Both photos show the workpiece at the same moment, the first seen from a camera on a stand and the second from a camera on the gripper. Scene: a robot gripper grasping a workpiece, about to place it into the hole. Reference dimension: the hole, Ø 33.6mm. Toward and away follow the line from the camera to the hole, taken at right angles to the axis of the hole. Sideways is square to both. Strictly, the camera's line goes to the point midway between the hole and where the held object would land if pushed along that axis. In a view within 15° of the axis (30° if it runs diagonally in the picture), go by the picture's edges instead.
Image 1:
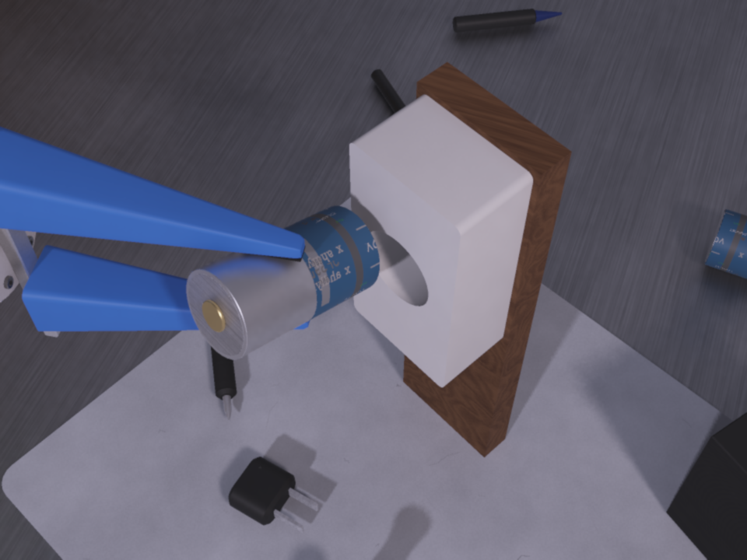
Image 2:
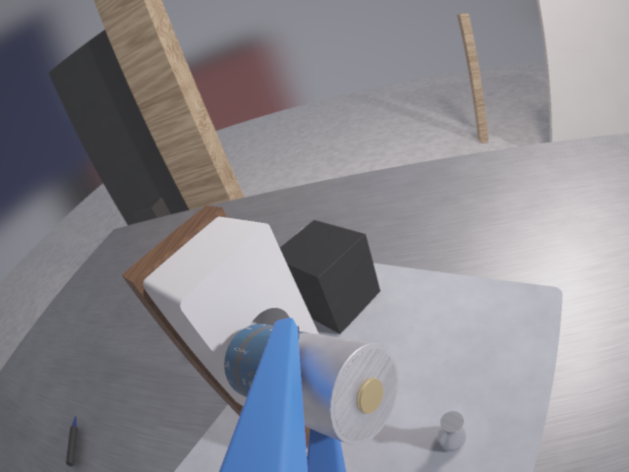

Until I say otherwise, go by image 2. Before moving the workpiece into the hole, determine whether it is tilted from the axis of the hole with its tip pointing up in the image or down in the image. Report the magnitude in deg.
Down, 5°
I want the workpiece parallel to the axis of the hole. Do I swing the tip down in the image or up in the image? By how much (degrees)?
Up, 5°
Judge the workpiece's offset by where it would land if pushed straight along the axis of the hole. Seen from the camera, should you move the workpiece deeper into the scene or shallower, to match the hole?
Deeper
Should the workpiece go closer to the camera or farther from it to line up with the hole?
Farther
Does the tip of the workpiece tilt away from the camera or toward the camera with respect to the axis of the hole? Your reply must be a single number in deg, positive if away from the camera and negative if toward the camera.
14
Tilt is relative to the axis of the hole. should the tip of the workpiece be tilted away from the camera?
no
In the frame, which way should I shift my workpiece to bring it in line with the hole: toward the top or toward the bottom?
top
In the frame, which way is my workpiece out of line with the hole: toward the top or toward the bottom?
bottom
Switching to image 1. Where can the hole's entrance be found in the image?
[396, 268]
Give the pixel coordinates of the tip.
[349, 247]
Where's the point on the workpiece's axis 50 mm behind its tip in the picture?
[241, 302]
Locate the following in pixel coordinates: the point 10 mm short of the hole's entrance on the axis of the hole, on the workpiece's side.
[376, 283]
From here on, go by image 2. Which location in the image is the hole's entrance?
[268, 340]
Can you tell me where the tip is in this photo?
[257, 361]
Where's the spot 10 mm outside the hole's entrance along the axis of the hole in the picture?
[283, 347]
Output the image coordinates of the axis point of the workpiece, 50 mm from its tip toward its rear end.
[342, 388]
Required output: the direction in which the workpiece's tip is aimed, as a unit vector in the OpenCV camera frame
[-0.66, 0.08, 0.74]
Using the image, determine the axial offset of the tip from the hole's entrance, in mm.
10.4 mm
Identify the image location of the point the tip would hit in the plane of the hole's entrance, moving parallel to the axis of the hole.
[241, 352]
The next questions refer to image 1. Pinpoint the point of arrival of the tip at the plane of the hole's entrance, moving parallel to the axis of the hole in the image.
[370, 232]
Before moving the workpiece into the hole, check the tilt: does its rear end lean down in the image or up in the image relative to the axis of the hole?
Up
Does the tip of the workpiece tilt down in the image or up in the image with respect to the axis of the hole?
Down
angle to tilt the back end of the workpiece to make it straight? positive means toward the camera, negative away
-13°
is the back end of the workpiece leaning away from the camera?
no
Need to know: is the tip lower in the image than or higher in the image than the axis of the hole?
Higher
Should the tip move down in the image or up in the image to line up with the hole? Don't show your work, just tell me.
Down
